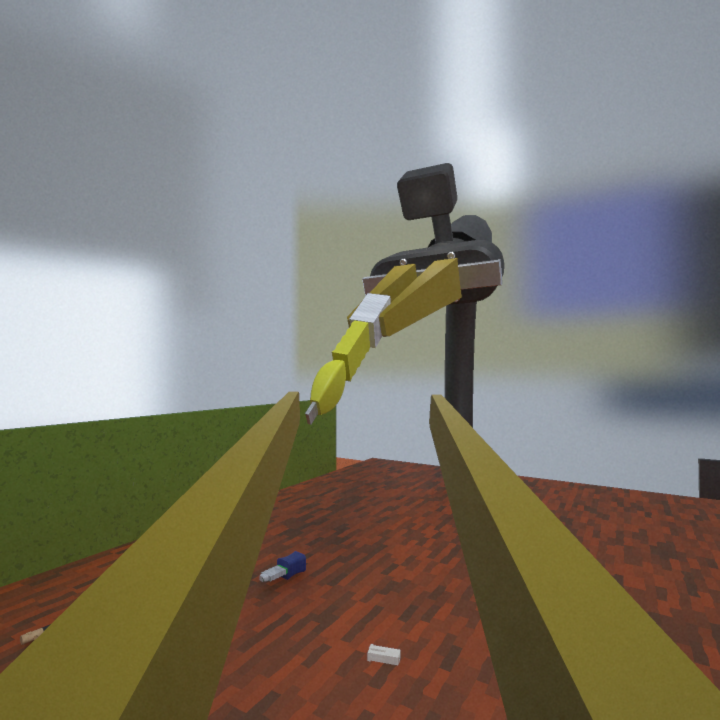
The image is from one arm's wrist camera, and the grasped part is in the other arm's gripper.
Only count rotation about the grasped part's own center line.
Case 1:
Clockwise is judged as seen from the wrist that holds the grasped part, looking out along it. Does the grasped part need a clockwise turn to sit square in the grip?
Yes
